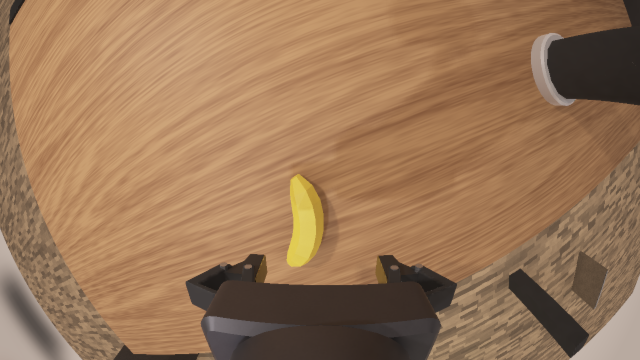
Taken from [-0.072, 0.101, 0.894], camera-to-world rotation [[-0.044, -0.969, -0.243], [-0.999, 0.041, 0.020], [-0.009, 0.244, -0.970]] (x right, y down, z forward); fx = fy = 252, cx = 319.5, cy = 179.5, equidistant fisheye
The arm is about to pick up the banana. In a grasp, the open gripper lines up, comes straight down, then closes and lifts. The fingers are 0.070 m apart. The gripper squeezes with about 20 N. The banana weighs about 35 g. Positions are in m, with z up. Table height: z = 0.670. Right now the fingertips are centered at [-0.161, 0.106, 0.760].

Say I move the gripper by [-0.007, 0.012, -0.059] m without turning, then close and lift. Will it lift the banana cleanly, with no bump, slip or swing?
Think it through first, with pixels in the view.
Open fingertips: [267, 232] and [348, 234]
Their height above the table: 0.030 m
Way in: clear.
Between the pads: nothing. They close 0.006 m short of it.
Answer: No.

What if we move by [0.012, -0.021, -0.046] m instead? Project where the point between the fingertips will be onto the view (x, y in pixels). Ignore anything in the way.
[348, 218]

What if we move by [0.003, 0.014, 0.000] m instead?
[299, 262]

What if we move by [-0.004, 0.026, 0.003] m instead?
[280, 273]

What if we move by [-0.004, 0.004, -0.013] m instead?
[316, 260]
